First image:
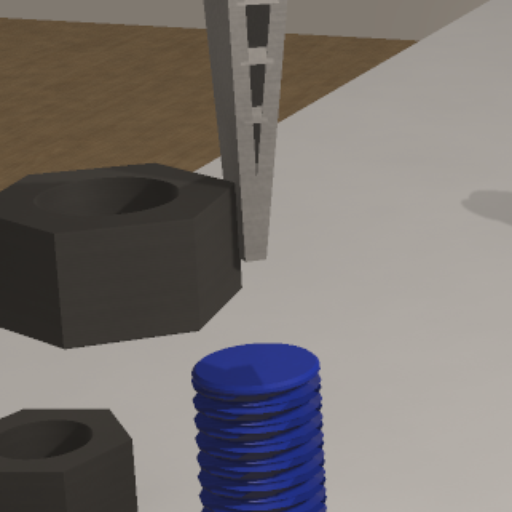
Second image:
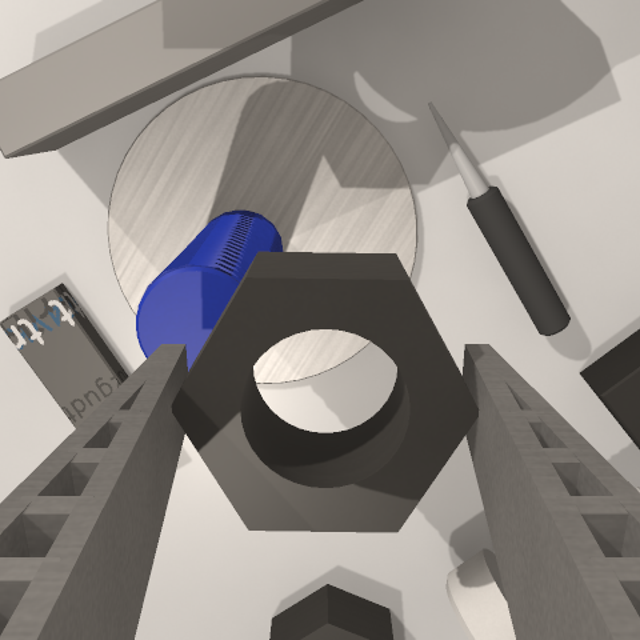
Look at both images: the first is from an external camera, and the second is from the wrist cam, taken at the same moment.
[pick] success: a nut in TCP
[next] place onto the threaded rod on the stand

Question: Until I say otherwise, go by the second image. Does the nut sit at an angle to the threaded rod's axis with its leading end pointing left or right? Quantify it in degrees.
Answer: 0°
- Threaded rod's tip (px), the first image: [256, 363]
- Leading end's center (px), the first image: [116, 305]
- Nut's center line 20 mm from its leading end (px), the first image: [107, 197]
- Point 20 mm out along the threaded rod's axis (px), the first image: [250, 261]
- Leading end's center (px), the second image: [325, 365]
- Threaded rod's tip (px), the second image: [197, 328]
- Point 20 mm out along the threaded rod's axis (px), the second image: [178, 363]
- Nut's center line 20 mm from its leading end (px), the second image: [325, 409]
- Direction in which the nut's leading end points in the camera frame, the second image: [0.00, -0.26, 0.97]
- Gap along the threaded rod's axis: 14 mm
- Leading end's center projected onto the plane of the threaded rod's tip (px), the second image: [325, 341]
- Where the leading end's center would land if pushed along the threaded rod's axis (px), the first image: [122, 379]
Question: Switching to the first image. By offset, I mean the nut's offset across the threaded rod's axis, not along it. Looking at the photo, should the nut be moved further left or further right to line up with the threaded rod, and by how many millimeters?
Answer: Further right, 24 mm
